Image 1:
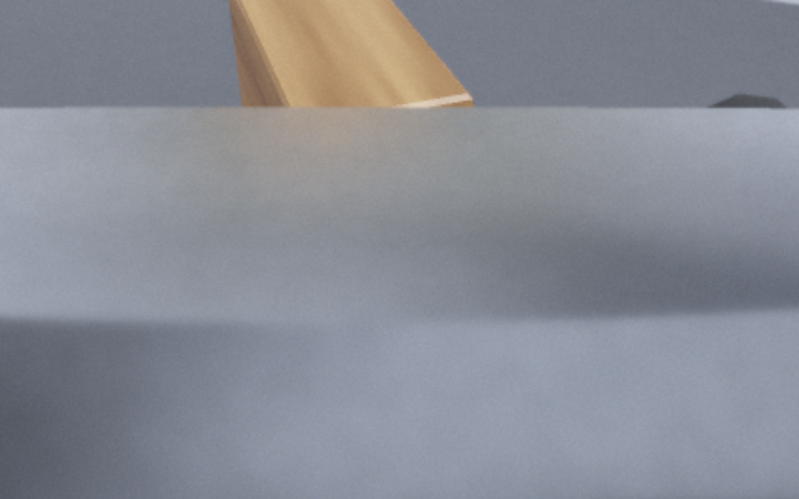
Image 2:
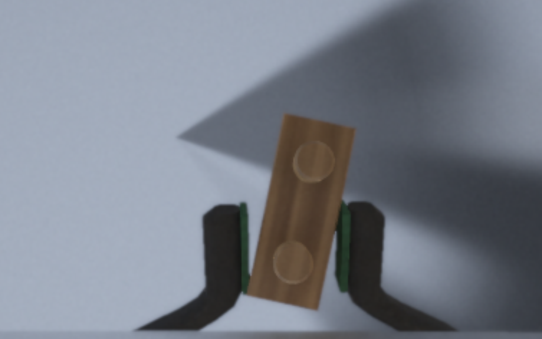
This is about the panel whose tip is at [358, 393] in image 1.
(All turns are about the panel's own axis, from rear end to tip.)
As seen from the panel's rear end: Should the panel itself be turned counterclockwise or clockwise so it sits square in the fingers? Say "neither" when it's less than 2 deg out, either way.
Clockwise
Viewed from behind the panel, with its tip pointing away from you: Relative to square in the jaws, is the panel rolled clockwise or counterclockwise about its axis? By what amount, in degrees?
13 deg counterclockwise
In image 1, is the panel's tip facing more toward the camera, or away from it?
Away
